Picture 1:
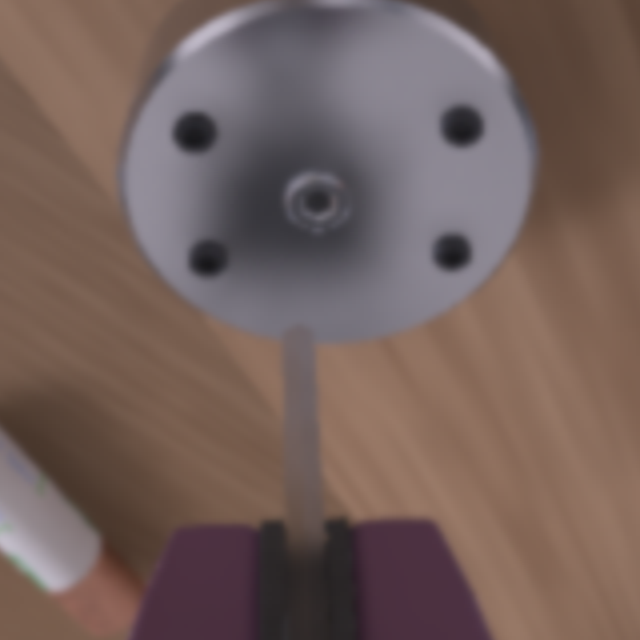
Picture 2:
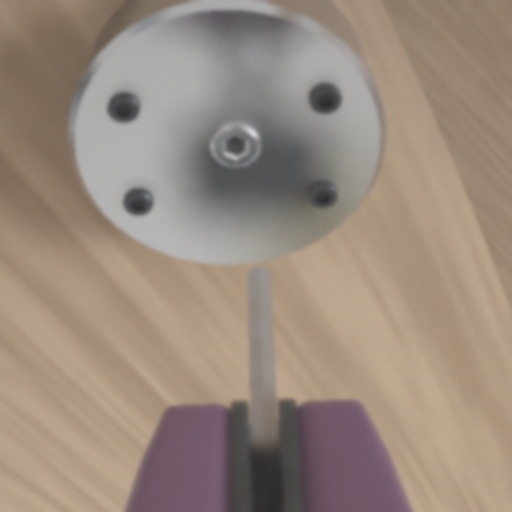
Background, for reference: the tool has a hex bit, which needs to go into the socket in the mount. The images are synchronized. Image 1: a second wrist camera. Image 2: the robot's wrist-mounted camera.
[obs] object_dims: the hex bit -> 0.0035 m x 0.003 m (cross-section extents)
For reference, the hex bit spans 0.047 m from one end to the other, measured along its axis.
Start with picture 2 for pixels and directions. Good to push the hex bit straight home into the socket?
Not yet. Swing the hex bit's rear end 3° to the near side, pivoting on its tip. Move the hex bit 3.0 mm left and 2.6 mm to the near side. Then guide it straight in.
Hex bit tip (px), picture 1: [298, 336]
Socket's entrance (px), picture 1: [318, 204]
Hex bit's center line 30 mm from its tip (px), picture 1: [306, 573]
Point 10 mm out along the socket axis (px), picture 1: [321, 252]
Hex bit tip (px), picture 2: [259, 274]
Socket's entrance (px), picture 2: [235, 147]
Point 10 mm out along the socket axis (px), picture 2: [235, 182]
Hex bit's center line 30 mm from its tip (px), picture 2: [265, 467]
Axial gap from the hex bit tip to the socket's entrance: 28.1 mm
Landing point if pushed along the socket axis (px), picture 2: [255, 161]
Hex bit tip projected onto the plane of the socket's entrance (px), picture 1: [292, 186]
